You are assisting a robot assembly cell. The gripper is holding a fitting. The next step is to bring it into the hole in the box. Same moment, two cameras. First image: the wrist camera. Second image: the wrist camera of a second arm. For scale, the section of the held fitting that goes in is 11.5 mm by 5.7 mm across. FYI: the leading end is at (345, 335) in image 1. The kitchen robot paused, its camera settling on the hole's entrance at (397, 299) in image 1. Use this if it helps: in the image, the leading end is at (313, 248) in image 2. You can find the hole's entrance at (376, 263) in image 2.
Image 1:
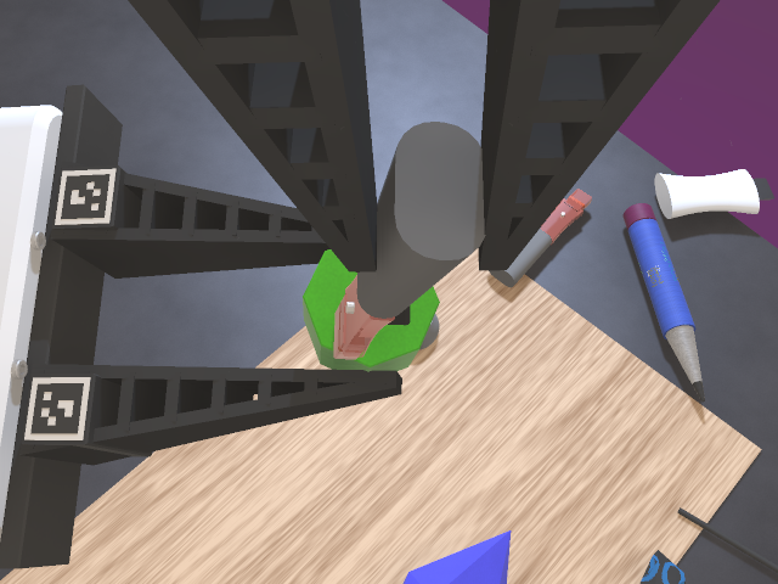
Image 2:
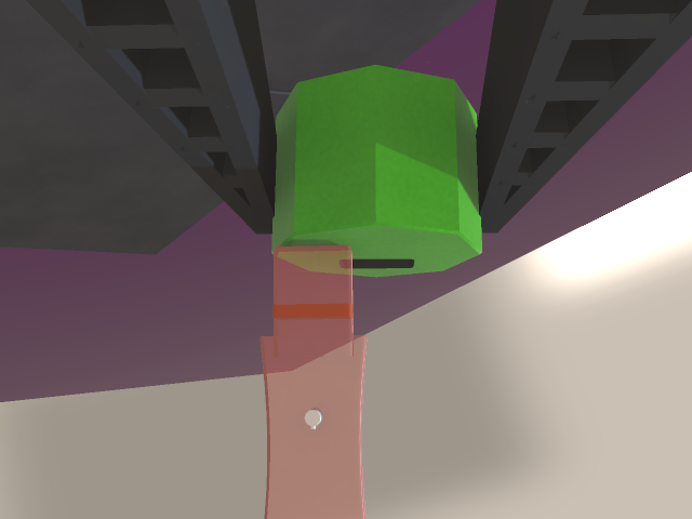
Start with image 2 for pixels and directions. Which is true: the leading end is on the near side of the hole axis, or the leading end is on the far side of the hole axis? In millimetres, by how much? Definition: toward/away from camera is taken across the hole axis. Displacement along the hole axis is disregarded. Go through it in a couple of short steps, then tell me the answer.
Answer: Image 2: leading end at (313, 248), hole at (376, 263)
Image 1: leading end at (345, 335), hole at (397, 299)
Let g be the gap along the axis, d the offset away from image 2's camera, and s the offset to the right in image 2
s ≈ -10.0 mm
In image 2 it looks -2.4 mm out along the axis: 0.97 g + 0.24 d + 0.01 s = -2.4
In image 1 it looks -8.4 mm across the axis (right is positive): 0.96 d - 0.28 s = -8.4
Solving: g = 0.5 mm, d = -11.7 mm
Answer: near side, 11.7 mm
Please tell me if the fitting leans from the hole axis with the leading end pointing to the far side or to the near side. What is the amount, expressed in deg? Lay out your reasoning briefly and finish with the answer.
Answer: If it were straight, the fitting would be seen about 75° from end-on
It's seen about 81° from end-on
Its rear end leans 81 - 75 = 6° to the far side, so its leading end points to the near side
Answer: near side, 6°
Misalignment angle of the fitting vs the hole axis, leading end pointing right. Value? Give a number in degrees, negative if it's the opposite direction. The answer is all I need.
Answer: -1
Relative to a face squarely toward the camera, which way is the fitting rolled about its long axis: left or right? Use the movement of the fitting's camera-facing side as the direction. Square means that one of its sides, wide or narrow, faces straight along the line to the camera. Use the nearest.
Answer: left
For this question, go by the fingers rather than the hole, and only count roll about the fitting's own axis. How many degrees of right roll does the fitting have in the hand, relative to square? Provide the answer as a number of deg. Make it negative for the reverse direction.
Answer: +1
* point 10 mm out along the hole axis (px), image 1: (401, 288)
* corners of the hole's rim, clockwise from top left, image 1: (384, 274), (410, 275), (410, 325), (383, 324)
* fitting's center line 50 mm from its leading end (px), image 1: (387, 272)
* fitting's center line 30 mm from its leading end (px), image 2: (315, 453)
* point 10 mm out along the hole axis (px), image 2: (376, 323)
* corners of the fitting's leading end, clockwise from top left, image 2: (274, 246), (349, 245), (350, 250), (279, 251)
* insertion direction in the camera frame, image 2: [0.01, -0.97, 0.25]
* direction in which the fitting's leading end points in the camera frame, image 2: [-0.01, -0.99, 0.14]
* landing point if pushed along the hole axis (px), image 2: (313, 245)
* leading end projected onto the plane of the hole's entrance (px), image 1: (345, 336)
